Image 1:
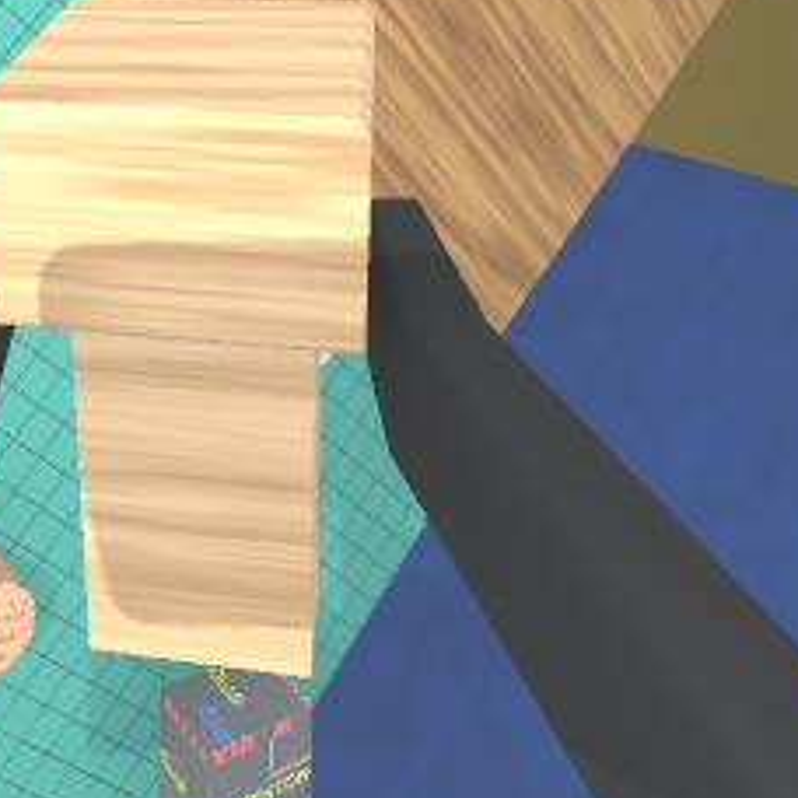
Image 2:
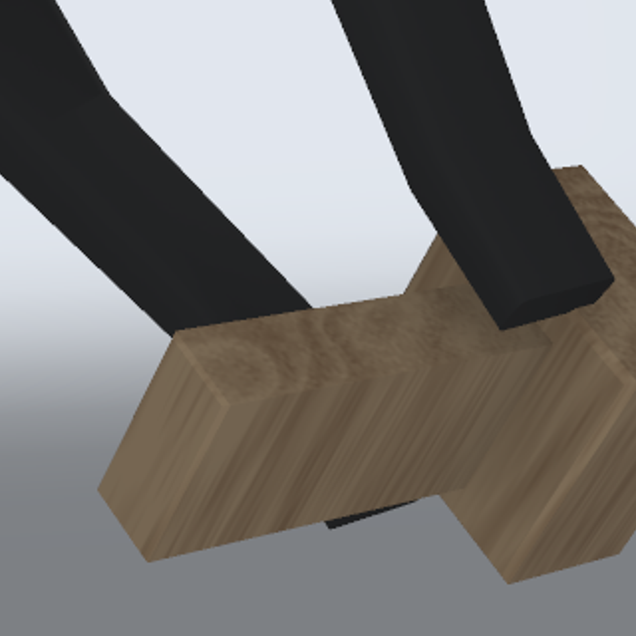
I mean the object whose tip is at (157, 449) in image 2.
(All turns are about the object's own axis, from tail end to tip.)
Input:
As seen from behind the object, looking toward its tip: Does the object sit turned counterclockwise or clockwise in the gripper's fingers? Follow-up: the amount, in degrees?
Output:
clockwise, 10 degrees
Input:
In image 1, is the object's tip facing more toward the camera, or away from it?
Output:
away
